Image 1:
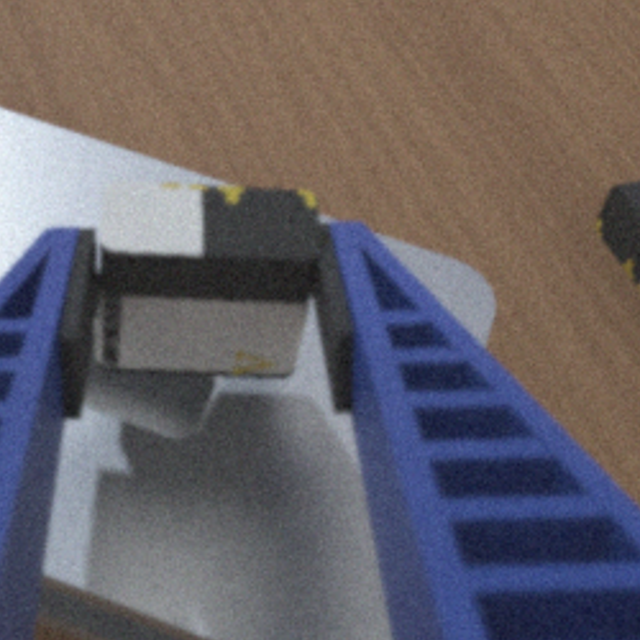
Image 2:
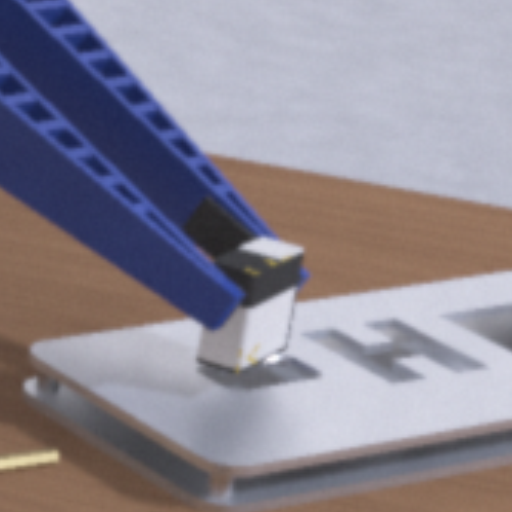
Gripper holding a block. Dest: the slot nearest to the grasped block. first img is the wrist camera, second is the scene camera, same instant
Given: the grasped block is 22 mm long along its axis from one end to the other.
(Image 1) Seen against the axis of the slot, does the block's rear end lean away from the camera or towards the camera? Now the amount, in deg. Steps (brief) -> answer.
Lower end at (195, 340)
20 mm back along its center line: (210, 230)
If it were straight, that would be at (212, 225)
The difference has a component of 5.4 px towards the camera
At about 6.62 px/mm, that's 5.4 / 6.62 = 0.8 mm
Its rear end leans asin(0.8 / 20) = 2° that way, so its lower end points away from the camera
Final answer: 2° towards
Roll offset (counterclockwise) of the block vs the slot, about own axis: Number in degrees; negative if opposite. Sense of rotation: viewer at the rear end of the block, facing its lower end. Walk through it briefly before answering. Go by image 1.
Across its lower end, its midline runs from (96, 336) to (293, 344)
Matched to the slot, that would run from (104, 308) to (288, 373)
So it's rolled about 21° counterclockwise
Final answer: 21
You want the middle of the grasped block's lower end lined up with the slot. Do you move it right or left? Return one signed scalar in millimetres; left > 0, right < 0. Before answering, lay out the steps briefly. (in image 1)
Lower end at (195, 340), slot at (111, 367)
Gap along the axis ≈ 6.4 mm
Pushed straight in, it lands at (190, 373)
Its miss has a component of 79.9 px right
Scale that way ≈ 8.19 px/mm
Offset = 79.9 / 8.19 = 9.8 mm
Final answer: 9.8
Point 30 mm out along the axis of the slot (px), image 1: (125, 194)
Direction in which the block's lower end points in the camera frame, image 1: [-0.10, 0.69, 0.72]
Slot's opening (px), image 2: (259, 372)
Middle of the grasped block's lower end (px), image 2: (242, 354)
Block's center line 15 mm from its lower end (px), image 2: (253, 286)
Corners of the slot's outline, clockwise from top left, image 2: (195, 368), (285, 354), (322, 375), (232, 390)
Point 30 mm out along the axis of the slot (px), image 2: (287, 238)
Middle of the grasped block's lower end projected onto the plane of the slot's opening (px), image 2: (236, 383)
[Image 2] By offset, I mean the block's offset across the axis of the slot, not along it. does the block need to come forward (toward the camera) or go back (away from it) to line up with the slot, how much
back, 8.8 mm
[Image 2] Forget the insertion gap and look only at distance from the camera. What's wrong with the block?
Too close to the camera.
